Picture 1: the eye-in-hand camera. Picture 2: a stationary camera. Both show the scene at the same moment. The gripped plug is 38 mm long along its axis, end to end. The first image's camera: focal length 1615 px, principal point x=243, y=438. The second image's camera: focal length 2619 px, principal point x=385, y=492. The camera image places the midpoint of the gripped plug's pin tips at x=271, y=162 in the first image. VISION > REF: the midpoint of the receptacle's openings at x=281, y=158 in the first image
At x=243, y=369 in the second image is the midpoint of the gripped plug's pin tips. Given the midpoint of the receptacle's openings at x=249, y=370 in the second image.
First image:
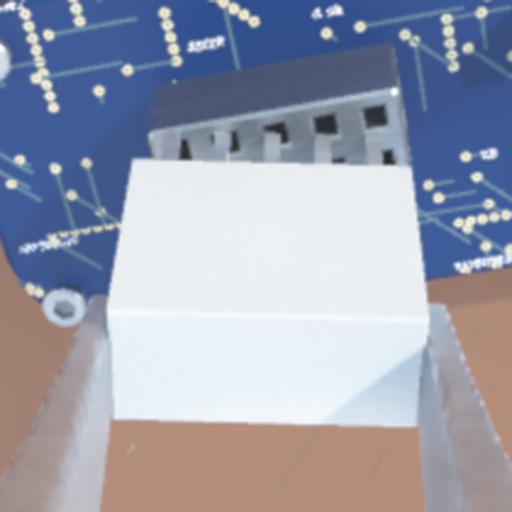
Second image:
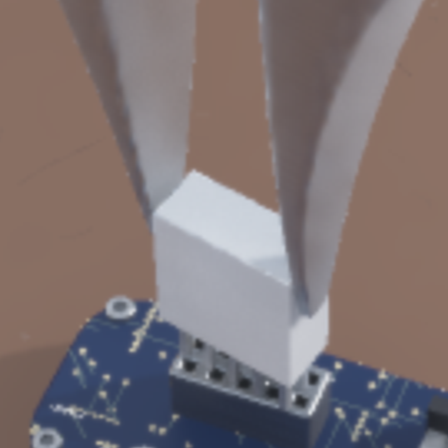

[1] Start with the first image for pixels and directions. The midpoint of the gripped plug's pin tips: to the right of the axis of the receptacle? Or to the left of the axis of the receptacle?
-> Left

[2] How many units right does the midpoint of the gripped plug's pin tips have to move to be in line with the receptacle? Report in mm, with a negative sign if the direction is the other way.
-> 0.9

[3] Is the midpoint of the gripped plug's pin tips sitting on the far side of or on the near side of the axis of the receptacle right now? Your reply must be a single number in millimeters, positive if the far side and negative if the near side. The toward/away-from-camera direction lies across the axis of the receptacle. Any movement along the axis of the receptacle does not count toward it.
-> 0.5

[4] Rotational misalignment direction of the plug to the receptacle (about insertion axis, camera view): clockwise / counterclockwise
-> clockwise

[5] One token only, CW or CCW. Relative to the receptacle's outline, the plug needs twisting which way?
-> CCW
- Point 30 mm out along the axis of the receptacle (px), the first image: x=278, y=316
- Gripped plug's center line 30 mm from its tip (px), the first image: x=267, y=321
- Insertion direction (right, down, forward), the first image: [0.03, -0.60, 0.80]
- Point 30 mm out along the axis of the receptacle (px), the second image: x=247, y=258
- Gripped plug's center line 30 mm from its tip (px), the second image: x=241, y=257
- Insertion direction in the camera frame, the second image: [-0.03, 0.56, 0.83]
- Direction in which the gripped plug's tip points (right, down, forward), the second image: [-0.03, 0.56, 0.83]
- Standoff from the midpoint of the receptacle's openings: 0.1 mm
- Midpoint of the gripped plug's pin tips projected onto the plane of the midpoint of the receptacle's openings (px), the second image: x=243, y=370
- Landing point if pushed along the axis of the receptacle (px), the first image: x=271, y=162
